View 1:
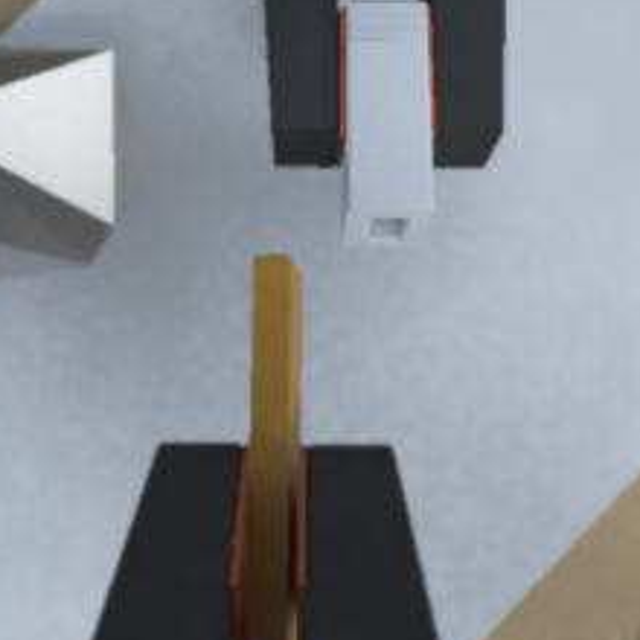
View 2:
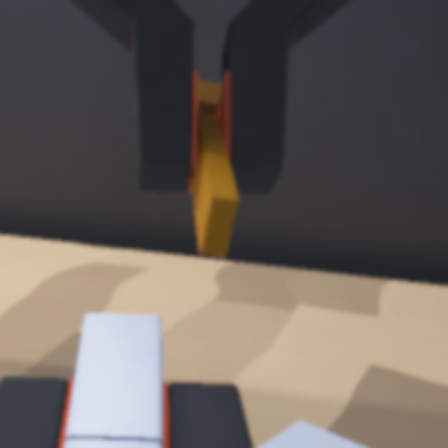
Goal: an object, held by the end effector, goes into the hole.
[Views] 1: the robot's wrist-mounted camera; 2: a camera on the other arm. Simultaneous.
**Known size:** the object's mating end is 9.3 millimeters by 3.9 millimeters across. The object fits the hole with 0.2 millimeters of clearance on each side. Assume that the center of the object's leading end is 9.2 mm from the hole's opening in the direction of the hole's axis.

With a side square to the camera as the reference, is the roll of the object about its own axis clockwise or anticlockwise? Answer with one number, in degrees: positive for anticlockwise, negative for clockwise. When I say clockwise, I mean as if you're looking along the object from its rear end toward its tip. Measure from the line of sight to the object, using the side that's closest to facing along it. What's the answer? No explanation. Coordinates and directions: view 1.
+9
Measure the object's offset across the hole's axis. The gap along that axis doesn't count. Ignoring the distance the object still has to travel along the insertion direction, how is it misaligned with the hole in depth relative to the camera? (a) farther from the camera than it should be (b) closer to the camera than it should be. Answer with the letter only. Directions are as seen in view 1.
b
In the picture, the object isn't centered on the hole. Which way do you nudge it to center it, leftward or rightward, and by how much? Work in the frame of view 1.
Rightward, 12.5 mm
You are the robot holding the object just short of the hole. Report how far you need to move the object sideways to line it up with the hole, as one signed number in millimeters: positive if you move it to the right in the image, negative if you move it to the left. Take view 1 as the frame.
+12.5 mm
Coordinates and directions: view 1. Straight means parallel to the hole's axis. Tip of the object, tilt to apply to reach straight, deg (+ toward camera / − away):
-2°
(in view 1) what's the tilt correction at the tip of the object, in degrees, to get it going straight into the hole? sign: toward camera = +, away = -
-2°
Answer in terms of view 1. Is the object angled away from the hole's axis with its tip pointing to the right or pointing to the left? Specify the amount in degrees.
0 deg
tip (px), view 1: [279, 264]
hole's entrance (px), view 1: [385, 230]
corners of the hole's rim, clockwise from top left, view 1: [371, 218], [406, 218], [398, 240], [366, 240]
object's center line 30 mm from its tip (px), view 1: [274, 561]
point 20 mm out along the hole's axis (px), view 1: [388, 386]
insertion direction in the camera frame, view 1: [0.01, -0.95, 0.31]
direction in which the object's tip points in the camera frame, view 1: [0.01, -0.96, 0.27]
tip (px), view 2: [219, 228]
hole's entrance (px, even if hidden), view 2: [122, 361]
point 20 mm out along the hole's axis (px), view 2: [128, 285]
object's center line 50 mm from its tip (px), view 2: [200, 122]
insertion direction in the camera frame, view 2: [-0.02, 0.44, -0.90]
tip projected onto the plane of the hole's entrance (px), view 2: [224, 260]
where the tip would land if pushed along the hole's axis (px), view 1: [280, 184]
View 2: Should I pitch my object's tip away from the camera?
Yes.
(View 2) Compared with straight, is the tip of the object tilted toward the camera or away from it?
The tip is tilted 2° toward the camera.
